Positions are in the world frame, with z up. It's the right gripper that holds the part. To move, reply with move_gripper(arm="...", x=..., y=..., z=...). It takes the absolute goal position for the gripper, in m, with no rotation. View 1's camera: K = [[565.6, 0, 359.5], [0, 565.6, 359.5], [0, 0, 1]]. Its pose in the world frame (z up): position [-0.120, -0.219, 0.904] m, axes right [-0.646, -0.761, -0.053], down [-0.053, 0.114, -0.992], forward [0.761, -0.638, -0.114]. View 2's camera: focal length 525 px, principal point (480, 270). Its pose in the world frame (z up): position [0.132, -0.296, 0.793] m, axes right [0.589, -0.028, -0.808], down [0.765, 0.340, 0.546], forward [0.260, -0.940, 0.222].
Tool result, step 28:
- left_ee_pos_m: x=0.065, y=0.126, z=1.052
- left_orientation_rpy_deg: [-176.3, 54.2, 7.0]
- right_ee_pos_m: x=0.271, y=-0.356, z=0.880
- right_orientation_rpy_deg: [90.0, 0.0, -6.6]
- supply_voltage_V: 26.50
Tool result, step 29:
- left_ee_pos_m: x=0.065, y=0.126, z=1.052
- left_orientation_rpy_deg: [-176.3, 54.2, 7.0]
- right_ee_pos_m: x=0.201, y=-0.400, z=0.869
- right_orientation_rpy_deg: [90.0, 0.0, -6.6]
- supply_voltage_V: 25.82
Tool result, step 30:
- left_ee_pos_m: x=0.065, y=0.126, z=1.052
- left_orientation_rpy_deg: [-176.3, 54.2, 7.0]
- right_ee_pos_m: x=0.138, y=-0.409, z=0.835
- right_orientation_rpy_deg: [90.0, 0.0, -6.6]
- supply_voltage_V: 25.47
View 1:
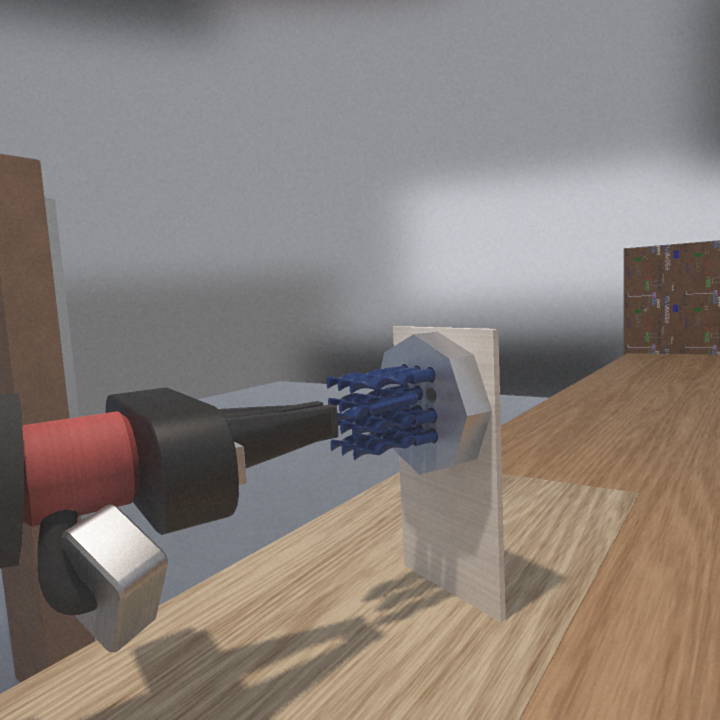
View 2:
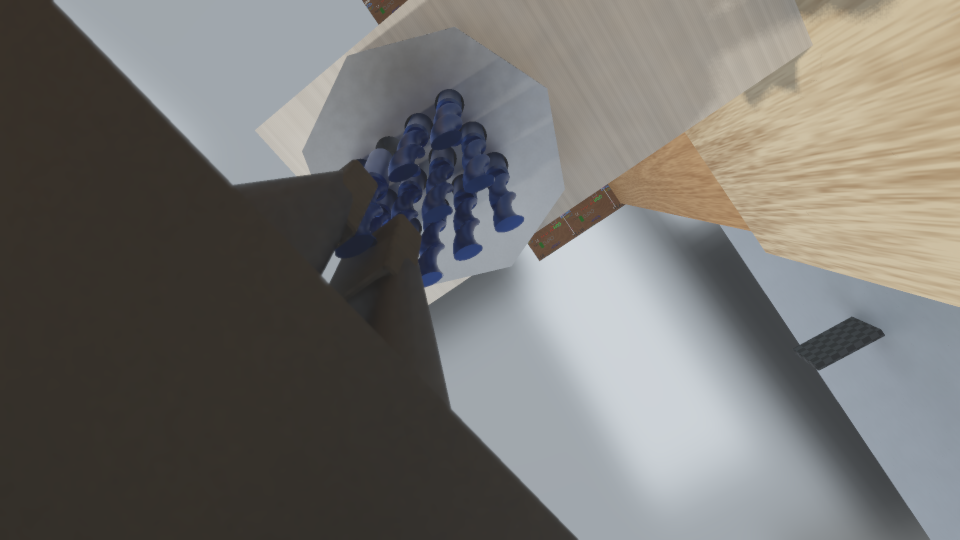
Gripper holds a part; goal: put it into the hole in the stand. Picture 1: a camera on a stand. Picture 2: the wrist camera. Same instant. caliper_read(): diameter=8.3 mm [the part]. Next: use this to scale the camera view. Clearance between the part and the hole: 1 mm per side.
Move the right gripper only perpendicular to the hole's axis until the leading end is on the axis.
move_gripper(arm="right", x=0.139, y=-0.409, z=0.834)
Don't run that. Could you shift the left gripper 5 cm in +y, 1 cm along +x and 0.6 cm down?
move_gripper(arm="left", x=0.075, y=0.176, z=1.046)
